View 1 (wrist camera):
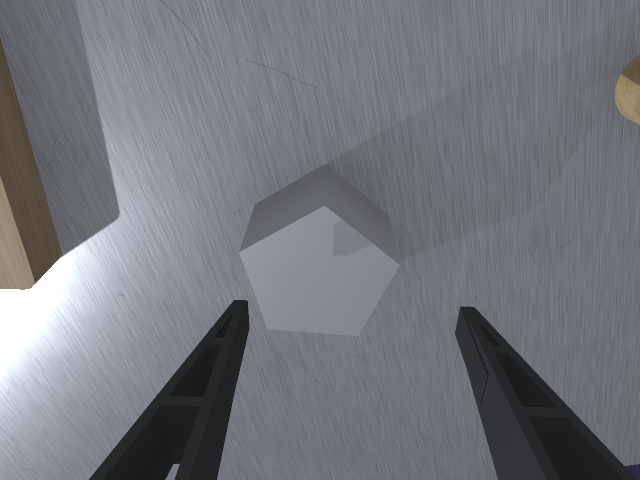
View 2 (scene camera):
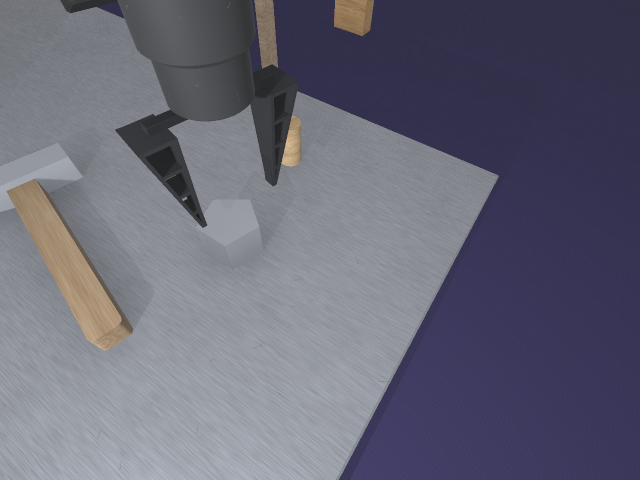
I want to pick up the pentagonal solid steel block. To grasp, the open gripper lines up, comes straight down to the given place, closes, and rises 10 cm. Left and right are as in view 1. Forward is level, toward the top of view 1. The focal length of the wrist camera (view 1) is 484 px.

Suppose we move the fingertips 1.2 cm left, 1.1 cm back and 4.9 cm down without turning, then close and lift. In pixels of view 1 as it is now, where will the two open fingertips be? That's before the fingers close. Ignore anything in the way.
(239, 263) and (399, 268)

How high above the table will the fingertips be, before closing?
0.9 cm

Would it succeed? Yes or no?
Yes

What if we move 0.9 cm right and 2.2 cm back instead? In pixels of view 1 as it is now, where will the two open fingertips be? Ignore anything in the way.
(278, 364) and (473, 370)

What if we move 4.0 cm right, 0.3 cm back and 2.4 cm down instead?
(365, 282) and (550, 287)

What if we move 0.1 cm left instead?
(245, 315) and (454, 321)

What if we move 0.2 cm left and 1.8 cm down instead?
(251, 283) and (440, 289)

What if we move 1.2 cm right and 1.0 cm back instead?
(286, 337) and (489, 343)

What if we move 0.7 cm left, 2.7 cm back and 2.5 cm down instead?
(244, 329) and (416, 334)
